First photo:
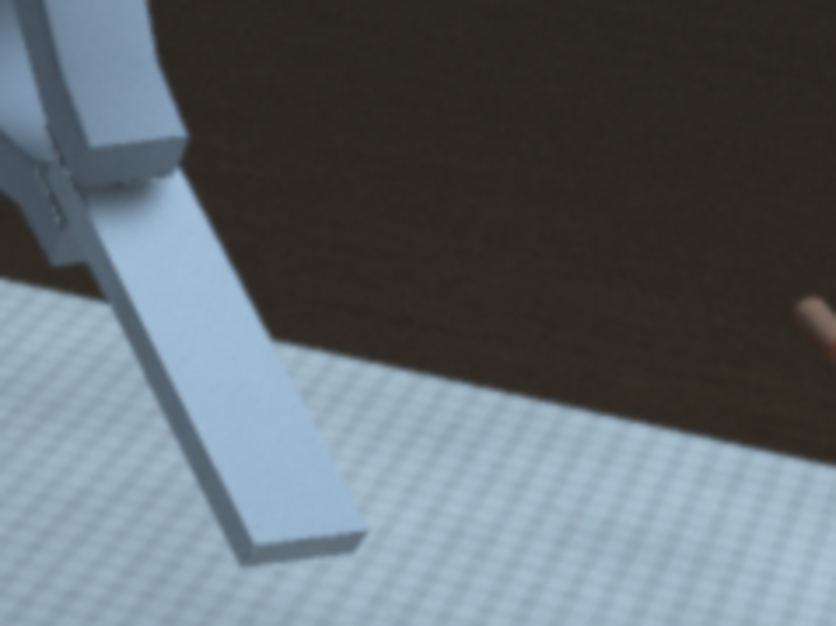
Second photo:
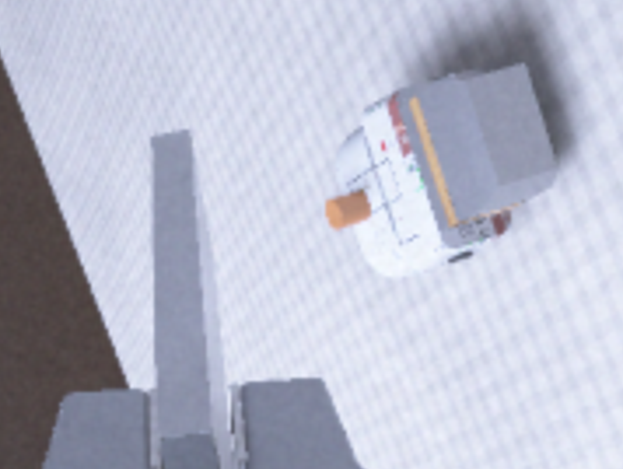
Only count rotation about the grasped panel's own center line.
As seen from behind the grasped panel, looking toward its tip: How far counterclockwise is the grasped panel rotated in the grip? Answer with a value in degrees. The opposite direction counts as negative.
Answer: +7
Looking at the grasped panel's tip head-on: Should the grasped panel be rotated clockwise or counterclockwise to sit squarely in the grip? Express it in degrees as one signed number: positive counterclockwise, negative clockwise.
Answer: +7
